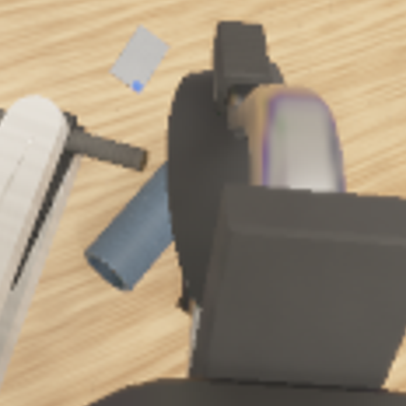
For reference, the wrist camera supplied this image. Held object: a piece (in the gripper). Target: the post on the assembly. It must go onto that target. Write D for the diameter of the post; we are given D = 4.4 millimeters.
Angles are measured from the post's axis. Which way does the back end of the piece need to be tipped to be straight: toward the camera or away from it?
The back end needs to be tipped away from the camera.

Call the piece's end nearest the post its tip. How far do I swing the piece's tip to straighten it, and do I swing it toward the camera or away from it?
4°, toward the camera

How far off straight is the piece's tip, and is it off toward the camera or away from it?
4°, away from the camera

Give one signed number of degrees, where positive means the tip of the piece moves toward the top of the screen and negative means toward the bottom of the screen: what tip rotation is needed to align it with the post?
20

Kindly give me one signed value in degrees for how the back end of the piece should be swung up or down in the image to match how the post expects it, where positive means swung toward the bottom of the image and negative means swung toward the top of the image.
+20°

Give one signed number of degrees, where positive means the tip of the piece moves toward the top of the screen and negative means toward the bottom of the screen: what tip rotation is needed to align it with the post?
20

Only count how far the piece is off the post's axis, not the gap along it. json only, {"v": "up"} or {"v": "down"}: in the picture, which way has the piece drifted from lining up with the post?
{"v": "down"}

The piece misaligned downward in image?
Yes
